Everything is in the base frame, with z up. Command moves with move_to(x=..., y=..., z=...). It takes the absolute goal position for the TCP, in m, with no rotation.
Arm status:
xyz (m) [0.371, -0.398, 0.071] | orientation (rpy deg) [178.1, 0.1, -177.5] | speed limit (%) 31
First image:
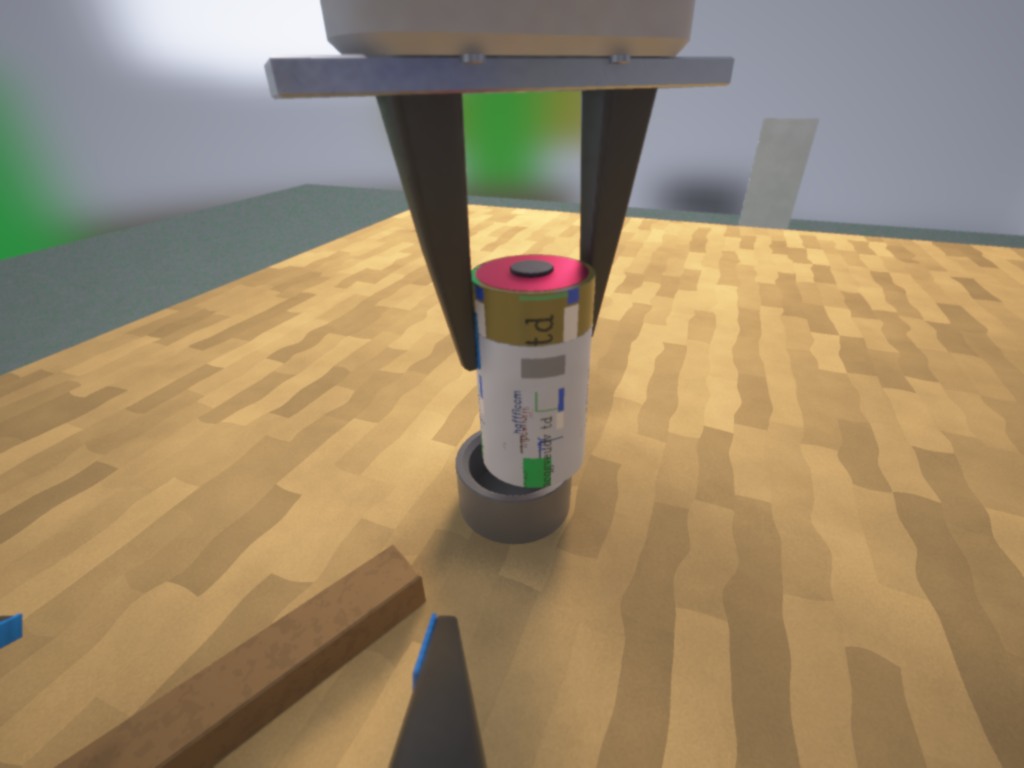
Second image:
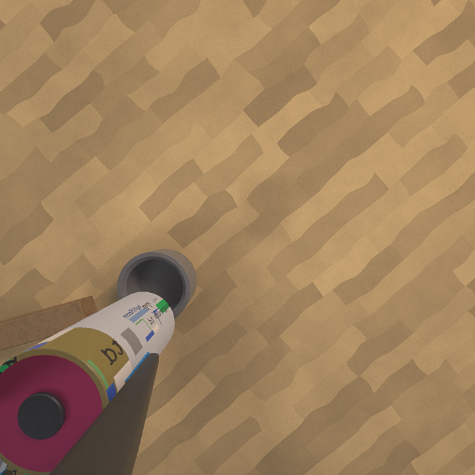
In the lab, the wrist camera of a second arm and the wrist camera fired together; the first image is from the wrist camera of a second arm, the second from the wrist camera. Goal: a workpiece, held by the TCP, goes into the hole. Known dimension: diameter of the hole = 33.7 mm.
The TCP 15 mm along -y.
move_to(x=0.371, y=-0.413, z=0.071)
